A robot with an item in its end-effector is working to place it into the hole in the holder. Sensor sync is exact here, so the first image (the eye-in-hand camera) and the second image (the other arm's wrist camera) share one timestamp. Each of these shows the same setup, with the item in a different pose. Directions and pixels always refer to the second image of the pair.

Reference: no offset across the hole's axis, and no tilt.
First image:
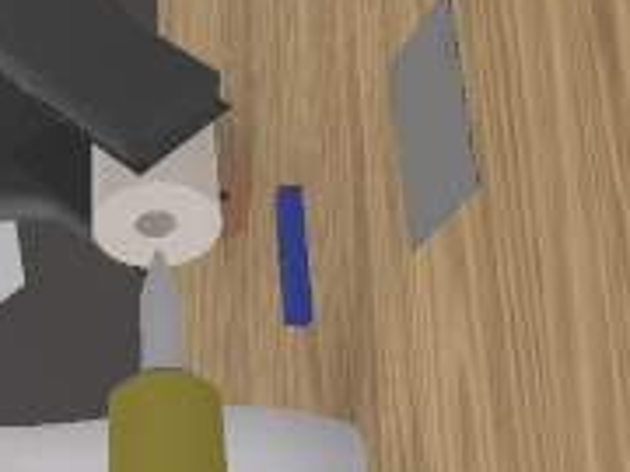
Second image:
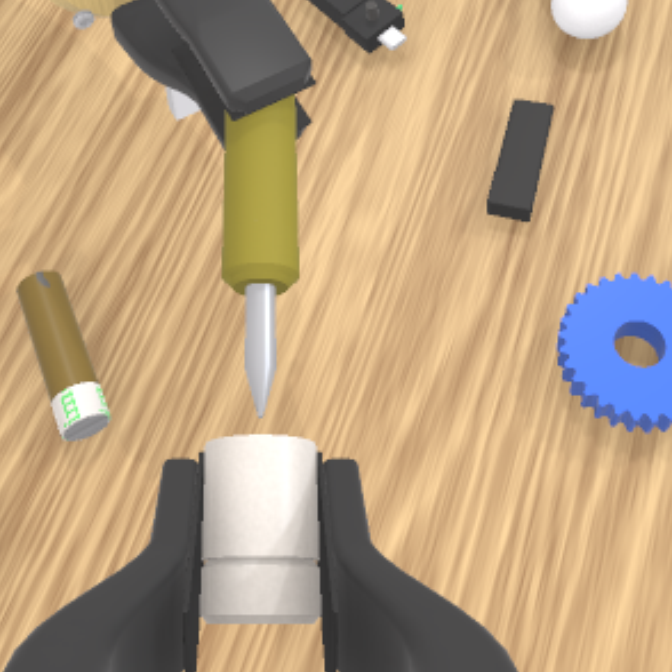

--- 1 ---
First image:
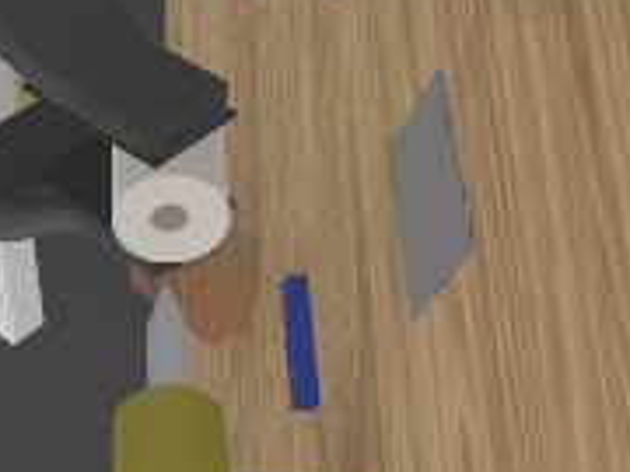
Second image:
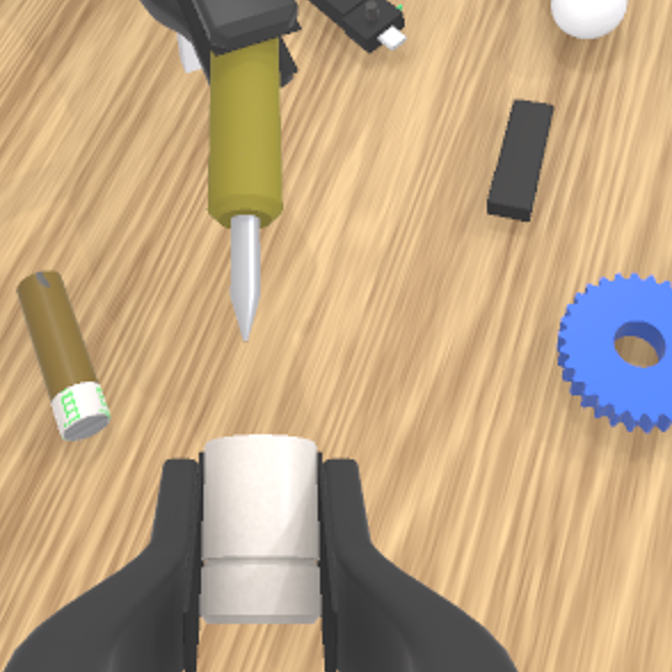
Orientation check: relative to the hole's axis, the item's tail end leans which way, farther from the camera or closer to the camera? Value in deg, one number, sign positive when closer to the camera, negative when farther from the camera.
1
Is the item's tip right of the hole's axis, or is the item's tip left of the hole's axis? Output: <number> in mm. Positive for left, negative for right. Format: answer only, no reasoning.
2.5
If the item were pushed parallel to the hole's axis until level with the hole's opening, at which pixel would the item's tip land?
(244, 443)
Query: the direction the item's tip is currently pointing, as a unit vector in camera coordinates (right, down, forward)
[0.01, 0.87, -0.49]
